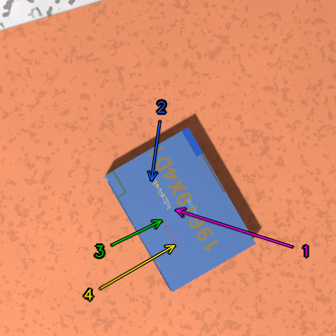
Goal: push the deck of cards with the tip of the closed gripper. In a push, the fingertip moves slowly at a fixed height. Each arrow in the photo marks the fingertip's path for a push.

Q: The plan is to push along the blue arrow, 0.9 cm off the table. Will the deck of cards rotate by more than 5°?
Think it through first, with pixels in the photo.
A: The push goes from (159, 121) to (151, 180).
In the photo, it goes mostly down.
The center of mass is at (178, 209).
The push's line passes left of the center of mass.
Pushing down, left of the center of mass, turns it counterclockwise.
Answer: Yes
